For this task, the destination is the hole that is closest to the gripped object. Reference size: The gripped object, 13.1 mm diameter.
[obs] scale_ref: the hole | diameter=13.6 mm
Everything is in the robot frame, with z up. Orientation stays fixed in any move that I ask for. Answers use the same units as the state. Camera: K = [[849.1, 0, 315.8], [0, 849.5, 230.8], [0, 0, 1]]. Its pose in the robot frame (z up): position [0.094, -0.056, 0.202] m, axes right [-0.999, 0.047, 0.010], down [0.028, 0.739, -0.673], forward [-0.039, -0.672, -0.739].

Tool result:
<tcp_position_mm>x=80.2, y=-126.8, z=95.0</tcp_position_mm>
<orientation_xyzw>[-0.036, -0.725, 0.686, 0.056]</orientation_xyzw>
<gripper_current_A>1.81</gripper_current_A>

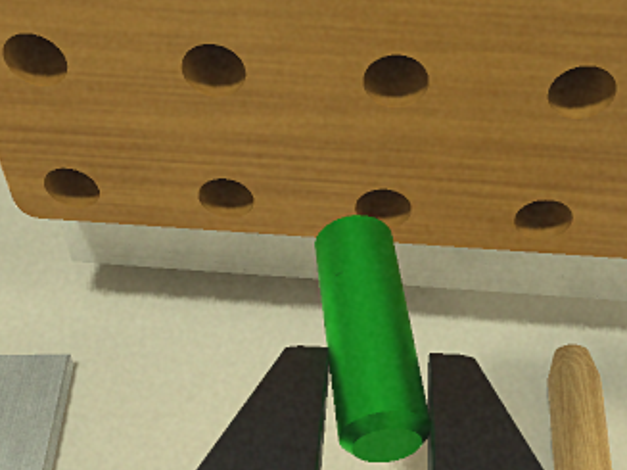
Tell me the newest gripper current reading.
1.81 A
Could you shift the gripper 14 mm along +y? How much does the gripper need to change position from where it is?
x=0.0, y=14.0, z=0.0
